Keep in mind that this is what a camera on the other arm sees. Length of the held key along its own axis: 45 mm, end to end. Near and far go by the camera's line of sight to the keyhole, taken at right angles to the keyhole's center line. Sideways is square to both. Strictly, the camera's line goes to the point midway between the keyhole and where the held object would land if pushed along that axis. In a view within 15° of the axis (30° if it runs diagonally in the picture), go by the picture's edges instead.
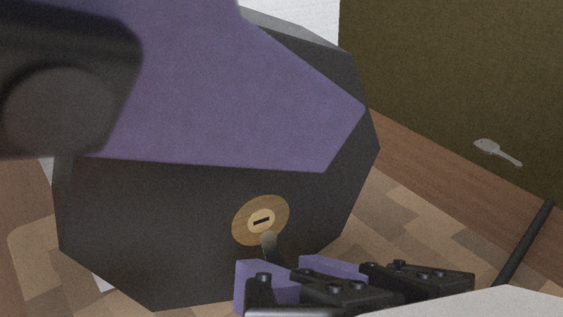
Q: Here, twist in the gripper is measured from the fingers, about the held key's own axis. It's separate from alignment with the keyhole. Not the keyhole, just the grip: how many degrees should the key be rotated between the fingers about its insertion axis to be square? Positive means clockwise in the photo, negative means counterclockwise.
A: 23°

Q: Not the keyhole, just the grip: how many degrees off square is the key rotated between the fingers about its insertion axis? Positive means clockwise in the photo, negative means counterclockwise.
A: -23°

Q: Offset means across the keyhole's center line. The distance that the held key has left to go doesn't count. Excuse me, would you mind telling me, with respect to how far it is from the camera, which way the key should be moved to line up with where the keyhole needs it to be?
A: Farther from the camera

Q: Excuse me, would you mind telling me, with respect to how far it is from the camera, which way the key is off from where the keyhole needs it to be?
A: Too near the camera

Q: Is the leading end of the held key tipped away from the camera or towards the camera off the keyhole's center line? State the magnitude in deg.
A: 9° away

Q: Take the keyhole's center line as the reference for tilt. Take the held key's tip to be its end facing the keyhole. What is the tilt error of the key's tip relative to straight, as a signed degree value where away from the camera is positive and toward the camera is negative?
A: +9°

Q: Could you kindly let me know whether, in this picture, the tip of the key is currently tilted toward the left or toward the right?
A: The tip is tilted toward the right.
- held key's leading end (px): [267, 232]
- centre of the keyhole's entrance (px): [261, 220]
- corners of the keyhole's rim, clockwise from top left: [253, 221], [269, 216], [269, 219], [253, 225]
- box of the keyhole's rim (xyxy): [253, 216, 269, 225]
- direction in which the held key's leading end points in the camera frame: [-0.29, -0.52, 0.80]
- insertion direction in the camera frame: [-0.51, -0.53, 0.68]
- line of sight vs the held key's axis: 40°
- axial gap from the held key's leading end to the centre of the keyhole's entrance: 1.18 cm
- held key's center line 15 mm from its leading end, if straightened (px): [282, 254]
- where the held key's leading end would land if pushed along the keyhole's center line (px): [256, 217]
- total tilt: 14°
